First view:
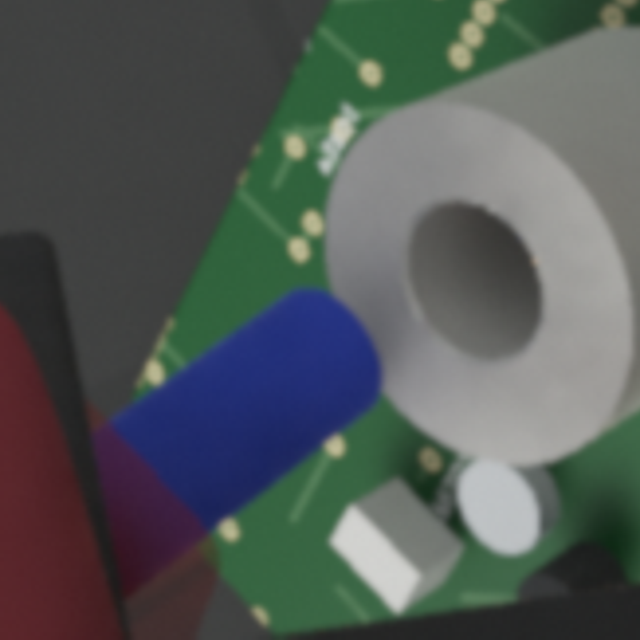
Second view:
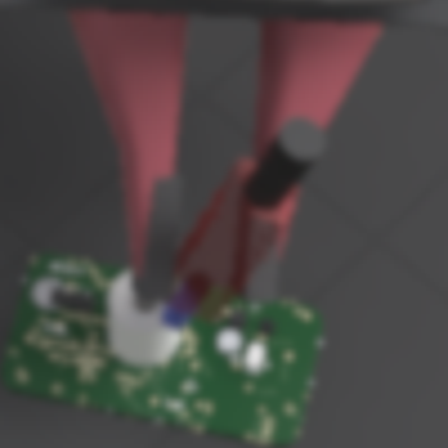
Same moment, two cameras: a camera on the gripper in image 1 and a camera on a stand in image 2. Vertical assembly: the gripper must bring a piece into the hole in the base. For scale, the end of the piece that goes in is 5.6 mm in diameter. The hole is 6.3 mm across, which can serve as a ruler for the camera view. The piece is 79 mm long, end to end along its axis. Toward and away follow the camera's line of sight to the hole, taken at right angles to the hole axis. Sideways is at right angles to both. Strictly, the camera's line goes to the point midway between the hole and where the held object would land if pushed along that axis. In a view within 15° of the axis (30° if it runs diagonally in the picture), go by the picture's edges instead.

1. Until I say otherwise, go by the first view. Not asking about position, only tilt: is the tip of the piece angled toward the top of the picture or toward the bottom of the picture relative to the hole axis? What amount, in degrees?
Up, 7°
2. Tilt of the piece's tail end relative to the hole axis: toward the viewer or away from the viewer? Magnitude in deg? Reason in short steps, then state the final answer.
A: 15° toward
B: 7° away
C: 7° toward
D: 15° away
If it were straight, the piece would be seen about 41° from end-on
It's seen about 56° from end-on
Its tail end leans 56 - 41 = 15° away from the viewer, so its tip points toward the viewer
Answer: D
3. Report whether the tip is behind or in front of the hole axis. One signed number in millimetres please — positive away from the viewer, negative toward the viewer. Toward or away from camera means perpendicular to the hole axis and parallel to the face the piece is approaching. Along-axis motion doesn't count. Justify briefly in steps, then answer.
The first view: tip at x=334, y=346, hole at x=470, y=282
The second view: tip at x=173, y=318, hole at x=145, y=299
Let g be the gap along the axis, d the offset away from the first view's camera, and s the offset downward in the first view
s ≈ -0.2 mm
In the first view it looks 6.3 mm out along the axis: 0.61 g + 0.79 d = 6.3
In the second view it looks -3.6 mm out along the axis: 0.48 g - 0.53 d + 0.7 s = -3.6
Solving: g = 0.9 mm, d = 7.3 mm
Answer: 7.3
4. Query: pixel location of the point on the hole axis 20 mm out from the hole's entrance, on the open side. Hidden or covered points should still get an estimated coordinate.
x=152, y=447
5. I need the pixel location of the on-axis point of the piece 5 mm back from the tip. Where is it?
x=252, y=407
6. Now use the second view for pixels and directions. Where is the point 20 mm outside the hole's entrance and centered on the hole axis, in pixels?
x=146, y=251
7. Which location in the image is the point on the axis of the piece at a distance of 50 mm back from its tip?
x=251, y=209
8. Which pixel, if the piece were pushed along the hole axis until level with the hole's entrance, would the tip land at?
x=173, y=320
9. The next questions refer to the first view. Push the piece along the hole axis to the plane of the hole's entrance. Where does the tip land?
x=346, y=340
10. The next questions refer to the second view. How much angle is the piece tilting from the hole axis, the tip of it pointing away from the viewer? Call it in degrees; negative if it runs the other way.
3
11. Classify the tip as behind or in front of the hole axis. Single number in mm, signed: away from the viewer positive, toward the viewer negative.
-4.5
